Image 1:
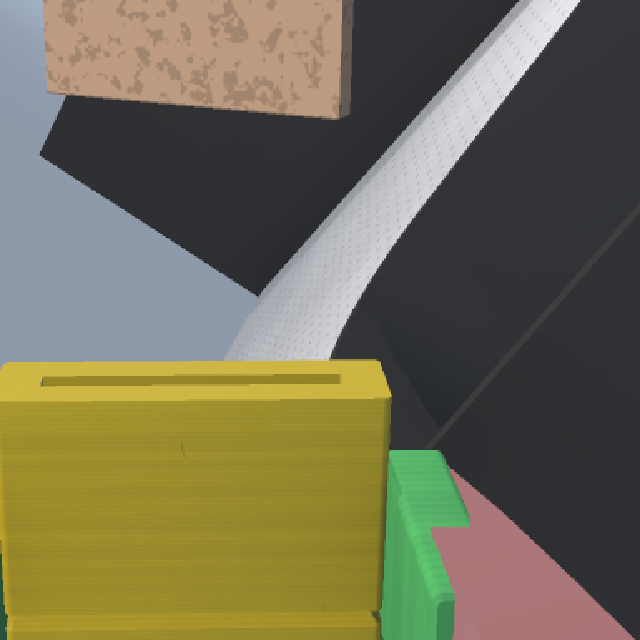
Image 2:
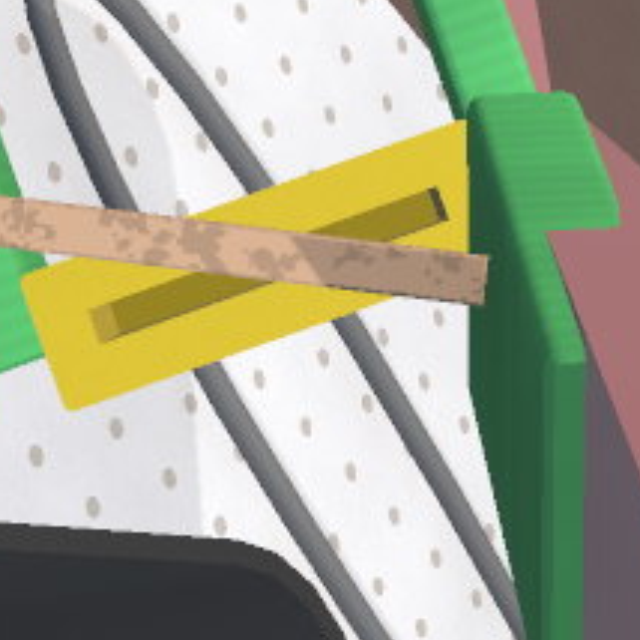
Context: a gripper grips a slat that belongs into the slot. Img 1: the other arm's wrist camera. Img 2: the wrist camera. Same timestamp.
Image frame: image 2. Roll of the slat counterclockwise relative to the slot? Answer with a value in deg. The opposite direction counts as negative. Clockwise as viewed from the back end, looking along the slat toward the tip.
-26.6
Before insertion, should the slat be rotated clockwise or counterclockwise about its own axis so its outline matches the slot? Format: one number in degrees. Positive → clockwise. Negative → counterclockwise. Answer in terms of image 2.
-26.6
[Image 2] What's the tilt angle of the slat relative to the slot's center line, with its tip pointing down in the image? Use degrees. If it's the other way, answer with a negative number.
0.4
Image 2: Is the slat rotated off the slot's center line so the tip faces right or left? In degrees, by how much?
Right, 0.4 degrees
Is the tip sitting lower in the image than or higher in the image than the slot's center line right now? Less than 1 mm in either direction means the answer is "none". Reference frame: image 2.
Higher
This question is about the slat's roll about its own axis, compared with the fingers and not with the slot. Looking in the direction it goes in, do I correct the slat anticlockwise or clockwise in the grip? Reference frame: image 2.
anticlockwise
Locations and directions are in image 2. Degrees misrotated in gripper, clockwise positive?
+9.3°
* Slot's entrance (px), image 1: x=191, y=379
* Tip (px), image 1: x=193, y=104
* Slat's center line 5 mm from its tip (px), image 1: x=193, y=51
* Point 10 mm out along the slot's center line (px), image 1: x=190, y=288
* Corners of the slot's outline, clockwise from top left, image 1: x=42, y=376, x=340, y=373, x=342, y=383, x=40, y=386
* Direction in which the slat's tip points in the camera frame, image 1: [-0.01, 0.91, 0.41]
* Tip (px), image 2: x=242, y=243
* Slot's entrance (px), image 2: x=268, y=265
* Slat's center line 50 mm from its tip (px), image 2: x=209, y=246
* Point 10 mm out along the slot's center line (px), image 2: x=265, y=267
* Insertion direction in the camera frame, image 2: [0.00, 0.00, 1.00]
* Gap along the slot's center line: 29.1 mm
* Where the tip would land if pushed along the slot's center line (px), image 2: x=253, y=240
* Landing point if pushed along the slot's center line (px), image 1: x=196, y=387
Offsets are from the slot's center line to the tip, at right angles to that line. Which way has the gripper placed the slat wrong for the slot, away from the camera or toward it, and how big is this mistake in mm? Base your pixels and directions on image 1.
Toward the camera, 2.4 mm.
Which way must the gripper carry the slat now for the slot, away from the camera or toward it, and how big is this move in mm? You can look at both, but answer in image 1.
Away from the camera, 2.4 mm.
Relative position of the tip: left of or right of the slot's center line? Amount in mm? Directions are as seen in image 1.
Right, 0.5 mm
